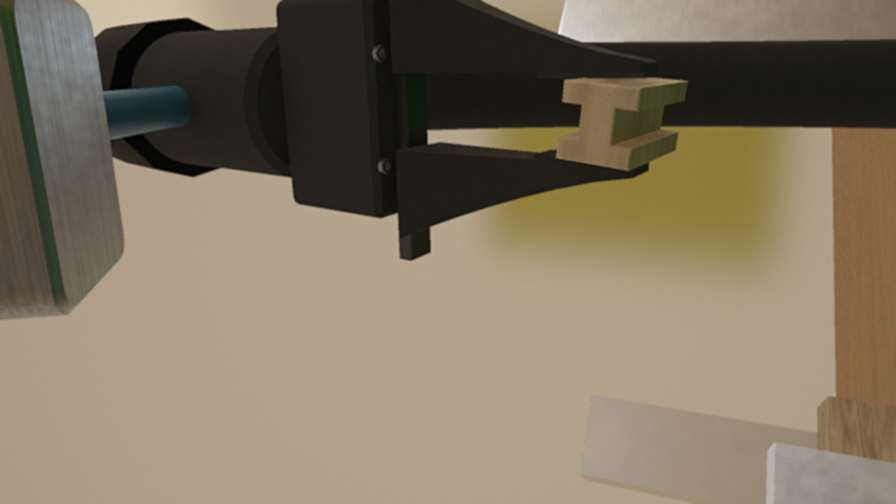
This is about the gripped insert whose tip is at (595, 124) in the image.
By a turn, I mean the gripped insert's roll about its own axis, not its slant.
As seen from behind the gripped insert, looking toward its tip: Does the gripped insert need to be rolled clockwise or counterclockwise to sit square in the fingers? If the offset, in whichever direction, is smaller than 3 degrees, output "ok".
Clockwise

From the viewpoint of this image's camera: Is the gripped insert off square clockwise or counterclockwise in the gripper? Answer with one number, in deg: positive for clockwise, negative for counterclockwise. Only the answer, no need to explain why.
5
